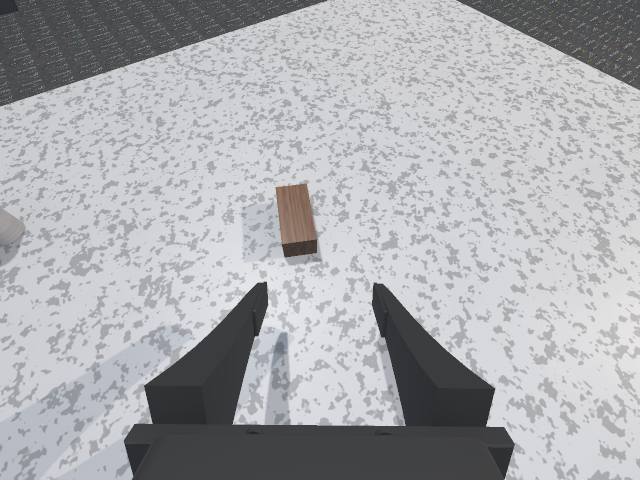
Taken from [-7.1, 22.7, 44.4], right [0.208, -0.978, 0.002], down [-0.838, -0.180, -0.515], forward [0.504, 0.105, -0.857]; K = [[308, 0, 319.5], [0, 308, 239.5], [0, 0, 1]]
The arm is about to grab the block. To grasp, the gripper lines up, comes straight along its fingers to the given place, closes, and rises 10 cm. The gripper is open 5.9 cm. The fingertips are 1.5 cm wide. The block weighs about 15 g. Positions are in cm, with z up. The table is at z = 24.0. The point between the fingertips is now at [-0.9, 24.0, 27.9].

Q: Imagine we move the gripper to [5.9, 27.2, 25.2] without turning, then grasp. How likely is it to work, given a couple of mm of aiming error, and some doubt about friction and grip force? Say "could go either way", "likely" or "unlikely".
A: likely
